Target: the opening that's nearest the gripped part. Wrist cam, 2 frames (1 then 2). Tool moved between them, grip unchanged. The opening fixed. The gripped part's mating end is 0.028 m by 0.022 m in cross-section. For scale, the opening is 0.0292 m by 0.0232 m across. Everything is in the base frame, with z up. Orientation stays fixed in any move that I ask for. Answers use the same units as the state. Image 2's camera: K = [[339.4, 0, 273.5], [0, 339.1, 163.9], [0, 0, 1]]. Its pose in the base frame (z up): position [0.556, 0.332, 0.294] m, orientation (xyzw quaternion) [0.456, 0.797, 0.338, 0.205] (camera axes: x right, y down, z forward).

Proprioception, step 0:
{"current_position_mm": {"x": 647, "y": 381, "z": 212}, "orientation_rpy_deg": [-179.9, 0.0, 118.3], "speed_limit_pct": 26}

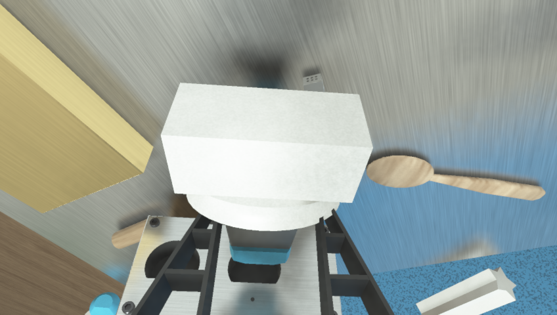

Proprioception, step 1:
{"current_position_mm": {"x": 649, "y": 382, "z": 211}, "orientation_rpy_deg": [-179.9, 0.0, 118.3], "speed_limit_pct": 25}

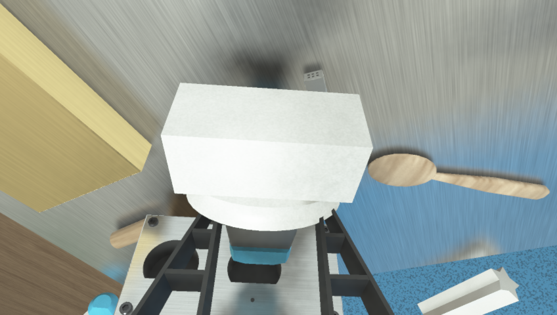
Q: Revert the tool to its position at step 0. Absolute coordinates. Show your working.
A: Now at {"x": 649, "y": 382, "z": 211}
Move by {"x": -2, "y": -1, "z": 1}
x: 649 - 2 = 647
y: 382 - 1 = 381
z: 211 + 1 = 212
Answer: {"x": 647, "y": 381, "z": 212}

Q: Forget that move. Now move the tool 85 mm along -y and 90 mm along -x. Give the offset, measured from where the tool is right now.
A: {"x": -90, "y": -85, "z": 0}

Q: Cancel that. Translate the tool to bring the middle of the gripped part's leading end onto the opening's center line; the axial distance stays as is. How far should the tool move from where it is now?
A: {"x": 1, "y": -2, "z": -5}
